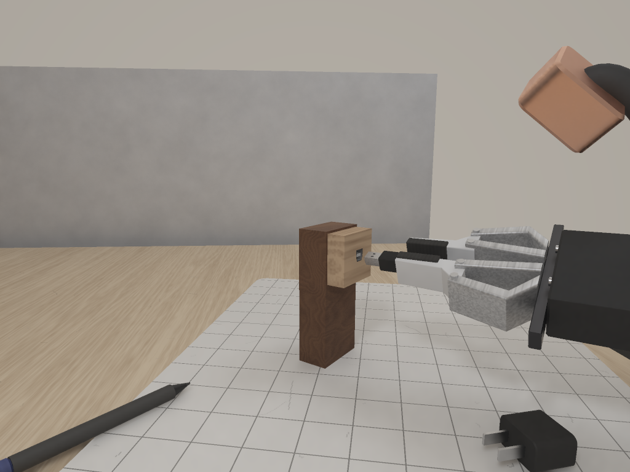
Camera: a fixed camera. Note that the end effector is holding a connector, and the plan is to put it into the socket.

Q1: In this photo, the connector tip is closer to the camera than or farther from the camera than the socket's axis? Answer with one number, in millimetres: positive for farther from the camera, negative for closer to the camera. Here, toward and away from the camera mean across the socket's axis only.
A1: 3

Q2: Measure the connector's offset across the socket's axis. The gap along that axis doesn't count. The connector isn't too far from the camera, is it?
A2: Yes, it is.

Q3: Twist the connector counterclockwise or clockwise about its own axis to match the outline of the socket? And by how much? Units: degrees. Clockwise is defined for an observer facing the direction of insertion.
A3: Hard to tell from this view: probably between 42° clockwise and 1° counterclockwise. A closer look or another angle would help.

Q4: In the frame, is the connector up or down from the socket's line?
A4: It's down from the line in the frame.

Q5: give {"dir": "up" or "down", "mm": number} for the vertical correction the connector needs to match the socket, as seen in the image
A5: {"dir": "up", "mm": 2}
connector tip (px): (366, 258)
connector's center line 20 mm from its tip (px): (392, 261)
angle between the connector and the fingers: 0°
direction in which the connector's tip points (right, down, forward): [-0.84, -0.09, 0.53]
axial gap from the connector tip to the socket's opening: 5 mm
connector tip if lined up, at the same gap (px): (365, 256)
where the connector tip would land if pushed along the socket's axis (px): (360, 257)
